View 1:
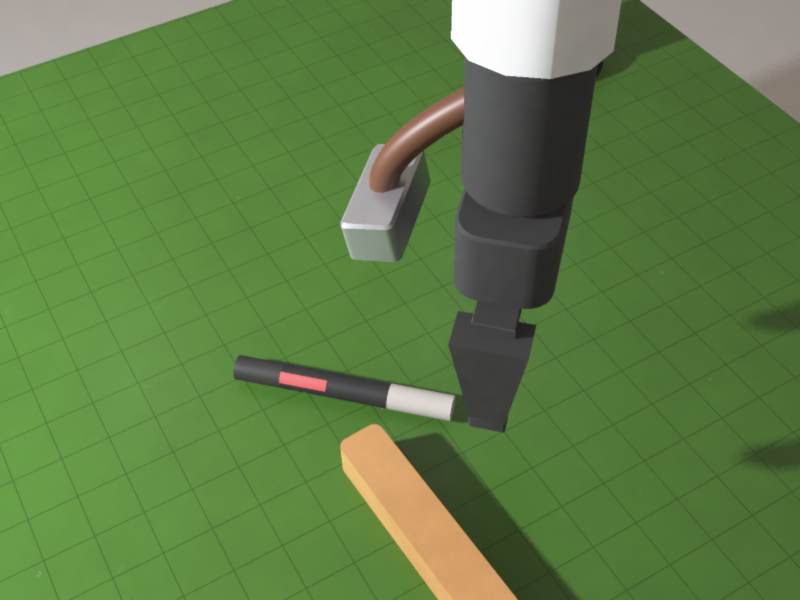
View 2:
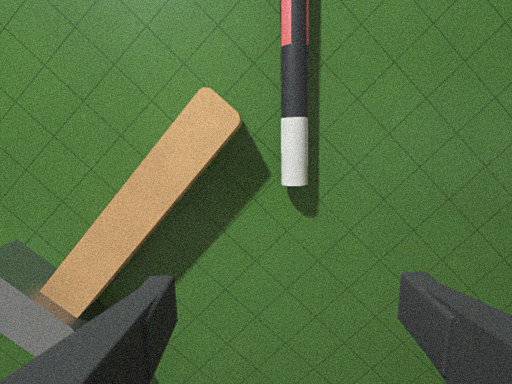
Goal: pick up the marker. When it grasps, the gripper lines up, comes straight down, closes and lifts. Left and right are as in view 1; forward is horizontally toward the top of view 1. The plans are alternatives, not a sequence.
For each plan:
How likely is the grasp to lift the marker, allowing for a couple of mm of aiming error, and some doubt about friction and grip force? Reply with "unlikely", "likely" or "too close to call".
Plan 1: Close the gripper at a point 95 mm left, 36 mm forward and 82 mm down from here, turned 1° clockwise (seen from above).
likely
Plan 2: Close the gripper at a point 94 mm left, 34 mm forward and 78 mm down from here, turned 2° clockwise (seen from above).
too close to call
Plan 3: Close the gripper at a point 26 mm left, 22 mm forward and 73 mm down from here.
unlikely
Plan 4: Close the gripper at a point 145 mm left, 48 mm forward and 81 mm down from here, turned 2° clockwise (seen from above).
likely
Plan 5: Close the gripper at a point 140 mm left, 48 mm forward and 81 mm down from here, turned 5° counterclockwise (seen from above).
likely
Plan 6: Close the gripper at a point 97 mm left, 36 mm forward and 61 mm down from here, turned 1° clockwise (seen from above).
unlikely
